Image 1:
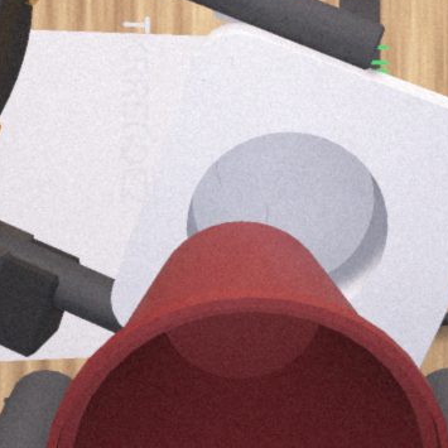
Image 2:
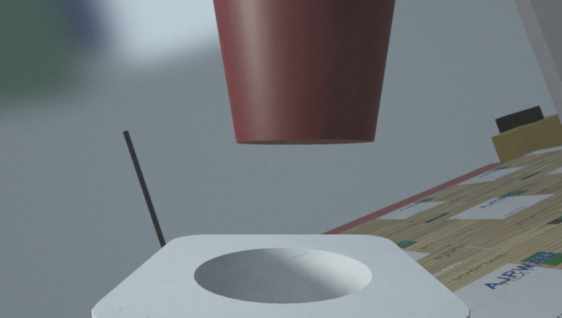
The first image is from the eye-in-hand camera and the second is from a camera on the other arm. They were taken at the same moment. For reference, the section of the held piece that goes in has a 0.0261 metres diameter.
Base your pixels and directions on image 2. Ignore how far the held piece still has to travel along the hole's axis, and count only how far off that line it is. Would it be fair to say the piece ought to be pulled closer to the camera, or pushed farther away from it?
pushed

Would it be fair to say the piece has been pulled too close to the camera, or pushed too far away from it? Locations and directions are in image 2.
pulled

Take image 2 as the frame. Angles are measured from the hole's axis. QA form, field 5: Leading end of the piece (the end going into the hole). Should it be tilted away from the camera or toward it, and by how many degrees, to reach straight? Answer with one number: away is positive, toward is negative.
2°

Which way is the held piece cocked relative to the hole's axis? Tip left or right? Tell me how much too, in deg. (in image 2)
right, 1 degree

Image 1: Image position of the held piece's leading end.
[241, 303]

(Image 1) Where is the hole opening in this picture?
[287, 229]

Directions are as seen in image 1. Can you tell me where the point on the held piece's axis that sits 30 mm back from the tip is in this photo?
[246, 425]

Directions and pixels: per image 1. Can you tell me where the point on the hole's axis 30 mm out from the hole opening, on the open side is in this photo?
[297, 304]

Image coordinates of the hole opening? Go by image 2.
[282, 269]

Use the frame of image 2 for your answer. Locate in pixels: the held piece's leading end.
[304, 142]

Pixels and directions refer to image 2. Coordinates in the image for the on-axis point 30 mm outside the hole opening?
[282, 128]

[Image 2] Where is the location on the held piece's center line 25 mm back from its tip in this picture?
[303, 12]

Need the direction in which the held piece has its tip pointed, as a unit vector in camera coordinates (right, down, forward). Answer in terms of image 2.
[0.01, 1.00, 0.00]

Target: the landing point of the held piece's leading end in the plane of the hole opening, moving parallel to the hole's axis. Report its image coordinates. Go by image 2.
[304, 281]

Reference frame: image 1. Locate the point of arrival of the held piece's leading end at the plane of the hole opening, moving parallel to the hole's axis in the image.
[242, 236]
